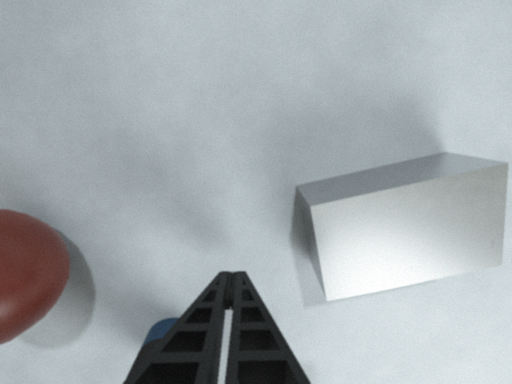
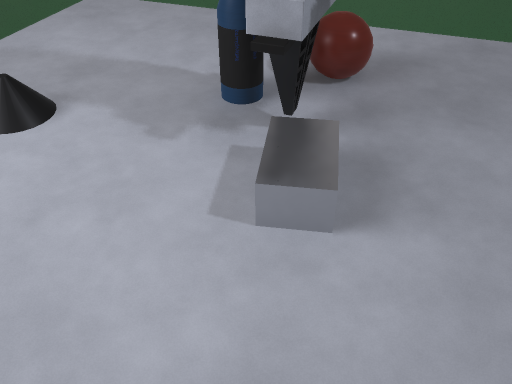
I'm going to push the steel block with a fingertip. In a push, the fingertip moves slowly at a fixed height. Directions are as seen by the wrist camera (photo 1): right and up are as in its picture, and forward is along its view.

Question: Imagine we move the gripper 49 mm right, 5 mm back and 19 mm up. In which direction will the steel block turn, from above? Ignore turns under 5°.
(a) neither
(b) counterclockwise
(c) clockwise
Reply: a
